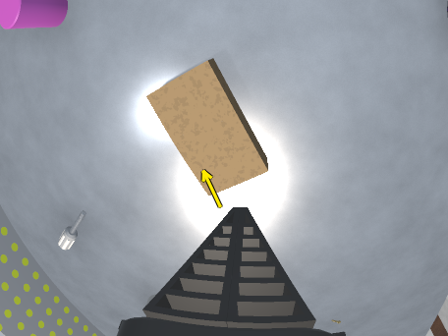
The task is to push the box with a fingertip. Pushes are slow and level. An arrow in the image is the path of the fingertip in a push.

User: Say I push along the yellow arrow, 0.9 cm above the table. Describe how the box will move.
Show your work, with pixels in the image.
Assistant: The push goes from [220, 206] to [203, 171].
In the image, it goes mostly up.
The center of mass is at [209, 129].
The push's line passes left of the center of mass.
Pushing up, left of the center of mass, turns it clockwise.
Answer: It slides, and turns clockwise by about 10° (seen from above).
